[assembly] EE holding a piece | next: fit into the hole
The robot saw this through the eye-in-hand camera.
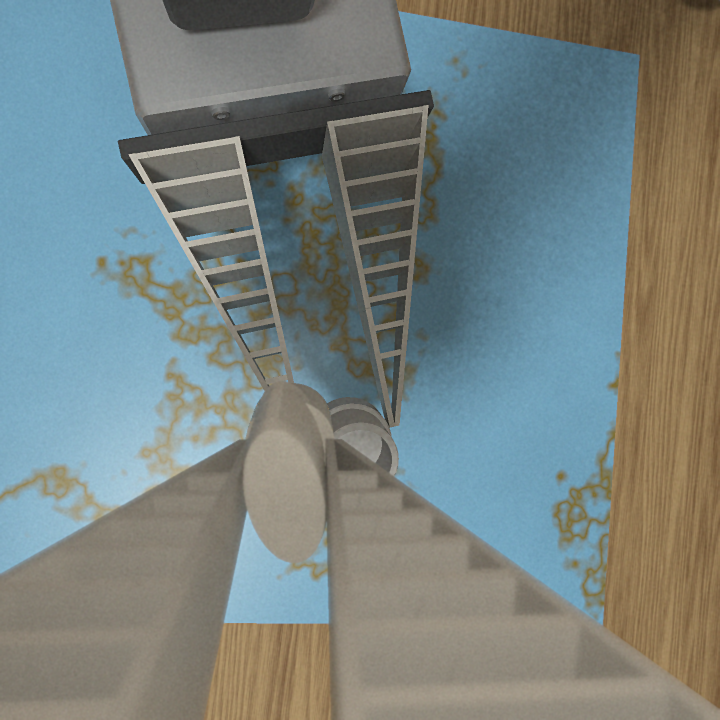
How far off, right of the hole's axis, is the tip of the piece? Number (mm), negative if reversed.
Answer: -12.9

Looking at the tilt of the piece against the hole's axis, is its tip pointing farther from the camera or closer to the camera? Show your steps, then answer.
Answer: Tip at x=292, y=419
30 mm back along its center line: x=287, y=465
If it were straight, that would be at x=300, y=464
The difference has a component of 4.3 px closer to the camera
At about 4.85 px/mm, that's 4.3 / 4.85 = 0.9 mm
Its back end leans asin(0.9 / 30) = 2° that way, so its tip points farther from the camera
Final answer: Farther

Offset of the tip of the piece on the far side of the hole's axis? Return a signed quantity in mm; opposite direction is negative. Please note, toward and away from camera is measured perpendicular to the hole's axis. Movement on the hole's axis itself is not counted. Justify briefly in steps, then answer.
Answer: Tip at x=292, y=419, hole at x=359, y=462
Gap along the axis ≈ 18.7 mm
Pushed straight in, it lands at x=288, y=400
Its miss has a component of 82.5 px closer to the camera
Scale that way ≈ 3.34 px/mm
Offset = 82.5 / 3.34 = 24.7 mm
Final answer: -24.7

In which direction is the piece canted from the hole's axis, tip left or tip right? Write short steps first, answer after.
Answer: Tip at x=292, y=419
30 mm back along its center line: x=287, y=465
If it were straight, that would be at x=300, y=464
The difference has a component of 12.3 px left
At about 5.22 px/mm, that's 12.3 / 5.22 = 2.4 mm
Its back end leans asin(2.4 / 30) = 5° that way, so its tip points right
Final answer: Right
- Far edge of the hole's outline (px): x=369, y=491
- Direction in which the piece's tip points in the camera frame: [-0.09, -0.19, 0.98]
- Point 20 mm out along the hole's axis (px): x=372, y=490
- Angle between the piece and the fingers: 2°
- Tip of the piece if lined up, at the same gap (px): x=371, y=488
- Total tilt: 5°
